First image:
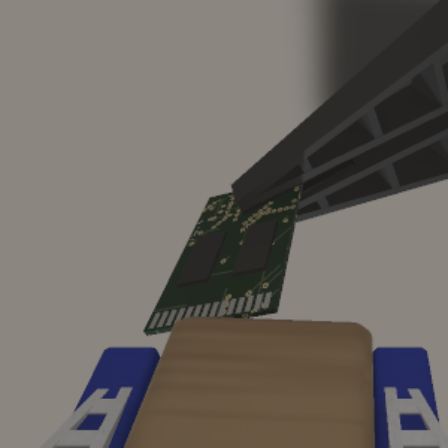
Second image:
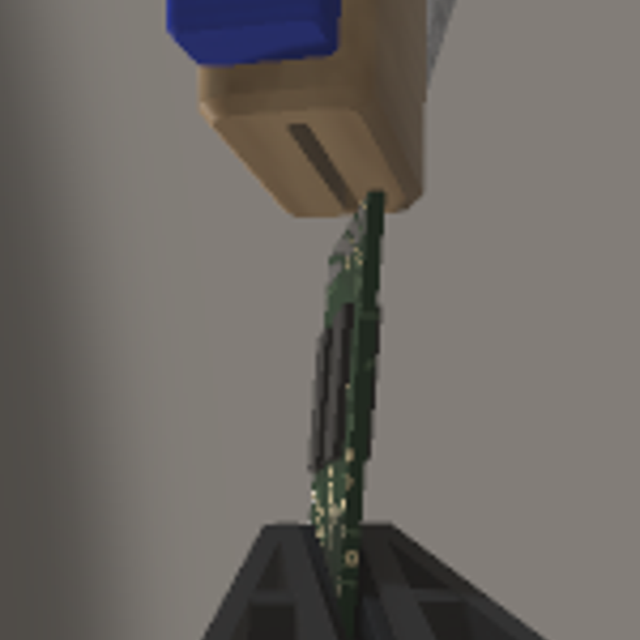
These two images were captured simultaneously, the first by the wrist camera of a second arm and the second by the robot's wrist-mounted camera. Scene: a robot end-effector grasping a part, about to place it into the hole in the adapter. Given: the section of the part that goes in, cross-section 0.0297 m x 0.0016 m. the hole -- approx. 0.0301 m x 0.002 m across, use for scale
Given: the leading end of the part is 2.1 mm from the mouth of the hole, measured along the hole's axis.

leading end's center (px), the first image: x=208, y=322
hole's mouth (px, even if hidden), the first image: x=271, y=336
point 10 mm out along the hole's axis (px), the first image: x=279, y=291
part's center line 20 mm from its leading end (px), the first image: x=235, y=247
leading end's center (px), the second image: x=355, y=225
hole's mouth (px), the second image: x=327, y=171
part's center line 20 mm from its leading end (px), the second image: x=340, y=420
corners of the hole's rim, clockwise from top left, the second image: x=284, y=125, x=306, y=123, x=363, y=209, x=345, y=210
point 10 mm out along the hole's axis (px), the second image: x=325, y=276
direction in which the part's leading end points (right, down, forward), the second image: [0.08, -1.00, 0.01]
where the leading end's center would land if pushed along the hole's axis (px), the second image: x=355, y=205
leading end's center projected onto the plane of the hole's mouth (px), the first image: x=205, y=332

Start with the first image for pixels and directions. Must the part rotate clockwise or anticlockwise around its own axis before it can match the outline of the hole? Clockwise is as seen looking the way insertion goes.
anticlockwise

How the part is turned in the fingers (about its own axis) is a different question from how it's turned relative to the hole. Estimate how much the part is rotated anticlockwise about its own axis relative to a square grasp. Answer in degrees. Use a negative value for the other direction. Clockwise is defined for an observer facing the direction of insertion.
0

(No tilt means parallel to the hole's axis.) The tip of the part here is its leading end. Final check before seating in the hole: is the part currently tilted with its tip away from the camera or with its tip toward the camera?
It is tilted with its tip 3° toward the camera.

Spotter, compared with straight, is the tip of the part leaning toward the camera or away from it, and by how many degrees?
Toward the camera, 3°

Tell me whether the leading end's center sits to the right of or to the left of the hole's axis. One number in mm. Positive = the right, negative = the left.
-12.9

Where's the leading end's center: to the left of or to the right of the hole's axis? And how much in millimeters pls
12.9 mm left

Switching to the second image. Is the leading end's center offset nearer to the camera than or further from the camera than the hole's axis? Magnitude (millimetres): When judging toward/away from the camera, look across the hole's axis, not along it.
13.0 mm further
